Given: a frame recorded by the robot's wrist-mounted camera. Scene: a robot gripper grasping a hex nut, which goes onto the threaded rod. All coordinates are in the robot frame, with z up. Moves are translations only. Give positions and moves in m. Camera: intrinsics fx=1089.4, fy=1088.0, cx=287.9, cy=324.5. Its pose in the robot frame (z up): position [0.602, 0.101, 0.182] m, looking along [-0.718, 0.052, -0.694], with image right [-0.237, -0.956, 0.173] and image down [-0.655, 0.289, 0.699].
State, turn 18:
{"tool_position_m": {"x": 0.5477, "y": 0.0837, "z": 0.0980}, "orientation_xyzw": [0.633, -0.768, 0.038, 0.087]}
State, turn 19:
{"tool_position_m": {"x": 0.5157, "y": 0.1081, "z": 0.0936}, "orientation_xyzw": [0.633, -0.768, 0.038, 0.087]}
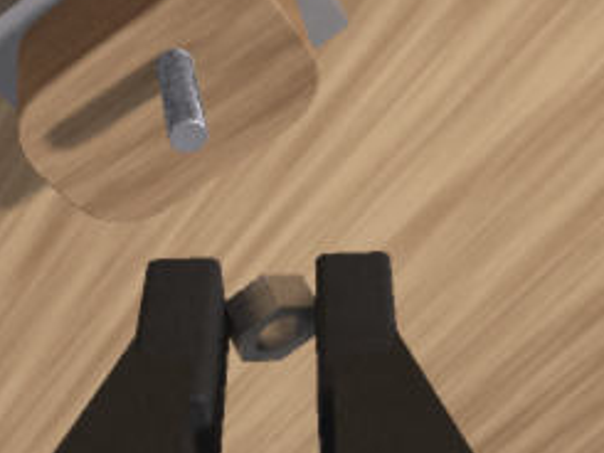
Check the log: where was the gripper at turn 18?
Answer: {"x": 0.5477, "y": 0.0837, "z": 0.0980}
